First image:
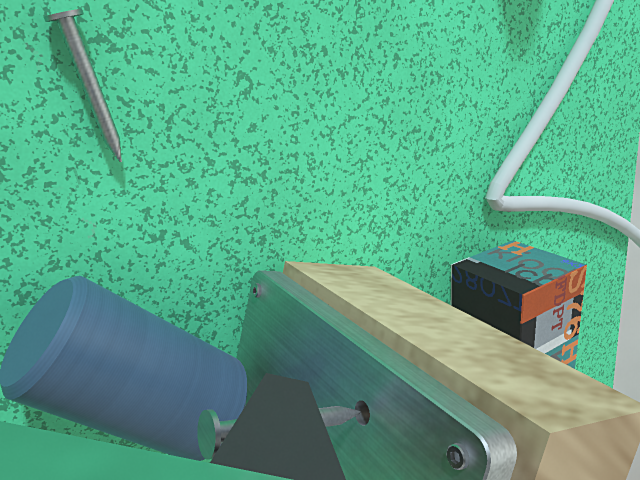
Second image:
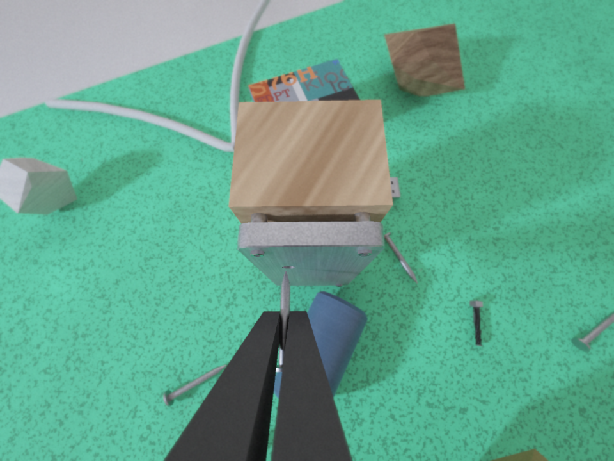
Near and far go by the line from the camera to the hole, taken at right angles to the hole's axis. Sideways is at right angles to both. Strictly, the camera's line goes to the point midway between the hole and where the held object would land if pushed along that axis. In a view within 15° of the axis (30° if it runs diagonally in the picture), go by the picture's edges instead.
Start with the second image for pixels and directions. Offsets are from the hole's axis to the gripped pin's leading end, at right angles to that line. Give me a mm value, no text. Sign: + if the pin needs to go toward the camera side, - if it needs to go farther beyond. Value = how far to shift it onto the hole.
-0.9

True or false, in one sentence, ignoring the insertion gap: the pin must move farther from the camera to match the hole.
True, it must move farther from the camera.

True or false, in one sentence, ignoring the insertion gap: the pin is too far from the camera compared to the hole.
False, it is not too far from the camera.

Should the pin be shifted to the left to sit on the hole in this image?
No

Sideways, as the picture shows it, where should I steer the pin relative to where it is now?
Further right
